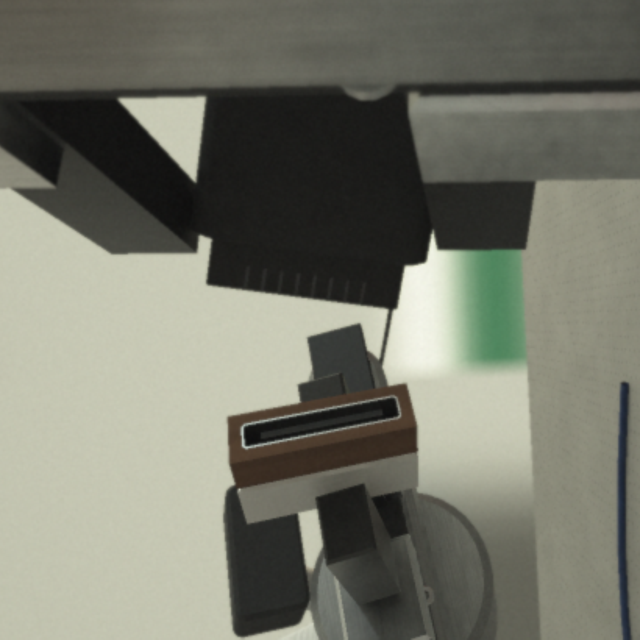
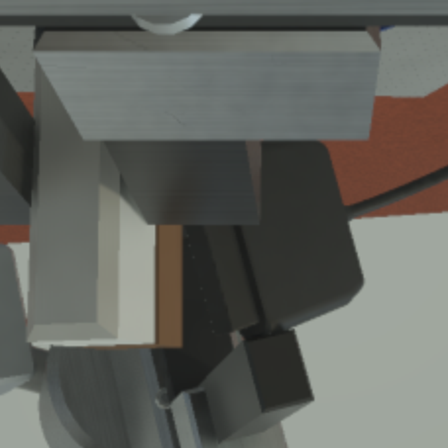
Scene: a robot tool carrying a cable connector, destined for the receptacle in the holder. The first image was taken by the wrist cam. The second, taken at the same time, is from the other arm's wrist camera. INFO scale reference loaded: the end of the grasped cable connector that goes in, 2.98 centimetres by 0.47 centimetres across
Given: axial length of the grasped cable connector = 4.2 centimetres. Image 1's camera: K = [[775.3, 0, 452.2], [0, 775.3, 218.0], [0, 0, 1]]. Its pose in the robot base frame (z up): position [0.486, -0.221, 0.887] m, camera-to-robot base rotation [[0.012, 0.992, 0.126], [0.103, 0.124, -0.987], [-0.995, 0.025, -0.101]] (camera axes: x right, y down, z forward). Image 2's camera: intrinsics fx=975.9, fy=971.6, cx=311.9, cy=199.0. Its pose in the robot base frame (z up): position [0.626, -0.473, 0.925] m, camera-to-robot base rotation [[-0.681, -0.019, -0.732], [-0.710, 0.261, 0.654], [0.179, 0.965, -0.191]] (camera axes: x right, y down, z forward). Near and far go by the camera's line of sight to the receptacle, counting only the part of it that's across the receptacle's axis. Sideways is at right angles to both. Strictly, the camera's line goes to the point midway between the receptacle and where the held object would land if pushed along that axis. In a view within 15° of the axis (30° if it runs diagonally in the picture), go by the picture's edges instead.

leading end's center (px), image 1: (304, 293)
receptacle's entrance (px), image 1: (322, 421)
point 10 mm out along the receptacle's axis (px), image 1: (317, 389)
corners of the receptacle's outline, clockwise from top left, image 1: (243, 426), (395, 396), (399, 416), (244, 447)
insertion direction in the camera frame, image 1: [-0.02, 0.76, 0.65]
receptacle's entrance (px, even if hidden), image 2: (143, 215)
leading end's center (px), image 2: (201, 253)
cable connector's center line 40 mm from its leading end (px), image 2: (326, 219)
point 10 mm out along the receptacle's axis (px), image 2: (167, 227)
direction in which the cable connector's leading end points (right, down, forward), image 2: [-0.57, 0.14, -0.81]
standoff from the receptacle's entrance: 39.9 mm
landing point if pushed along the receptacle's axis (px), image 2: (115, 215)
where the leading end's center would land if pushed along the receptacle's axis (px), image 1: (326, 438)

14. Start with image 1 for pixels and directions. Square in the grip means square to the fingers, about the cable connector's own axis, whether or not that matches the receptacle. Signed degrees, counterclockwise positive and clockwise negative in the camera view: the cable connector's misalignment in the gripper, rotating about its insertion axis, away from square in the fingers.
10°

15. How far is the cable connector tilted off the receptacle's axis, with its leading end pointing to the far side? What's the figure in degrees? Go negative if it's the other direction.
-26

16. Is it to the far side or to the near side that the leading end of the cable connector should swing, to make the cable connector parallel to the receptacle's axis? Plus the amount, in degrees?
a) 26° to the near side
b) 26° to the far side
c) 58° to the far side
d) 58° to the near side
b

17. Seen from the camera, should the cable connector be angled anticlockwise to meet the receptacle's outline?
Yes

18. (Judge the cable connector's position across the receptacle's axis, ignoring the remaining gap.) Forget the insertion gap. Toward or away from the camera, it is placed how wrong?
Too much toward the camera

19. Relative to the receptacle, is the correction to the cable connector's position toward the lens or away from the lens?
Away from the lens

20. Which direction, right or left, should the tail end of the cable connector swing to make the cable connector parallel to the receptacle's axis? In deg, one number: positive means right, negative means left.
-16

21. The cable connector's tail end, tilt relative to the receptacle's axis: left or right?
right
